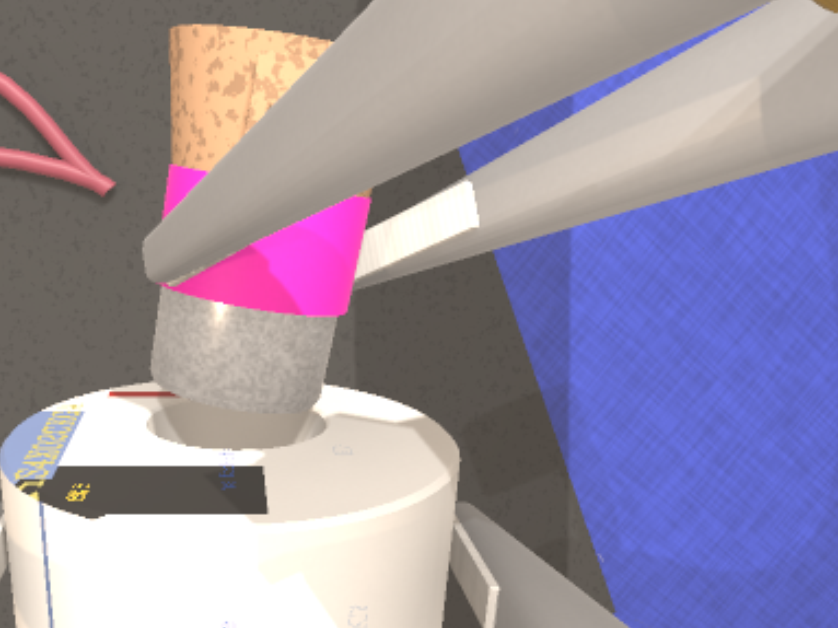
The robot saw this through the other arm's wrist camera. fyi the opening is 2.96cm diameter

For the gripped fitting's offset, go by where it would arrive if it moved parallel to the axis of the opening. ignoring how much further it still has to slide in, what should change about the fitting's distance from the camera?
make it closer
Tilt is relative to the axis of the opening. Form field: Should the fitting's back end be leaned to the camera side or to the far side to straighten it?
The back end should be leaned 2° to the camera side.
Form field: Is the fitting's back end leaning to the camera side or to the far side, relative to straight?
The back end leans 2° to the far side.
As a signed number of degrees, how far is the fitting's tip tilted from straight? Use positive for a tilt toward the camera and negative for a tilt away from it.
+2°
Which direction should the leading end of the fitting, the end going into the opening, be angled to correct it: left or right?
right
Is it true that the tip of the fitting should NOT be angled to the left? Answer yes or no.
yes
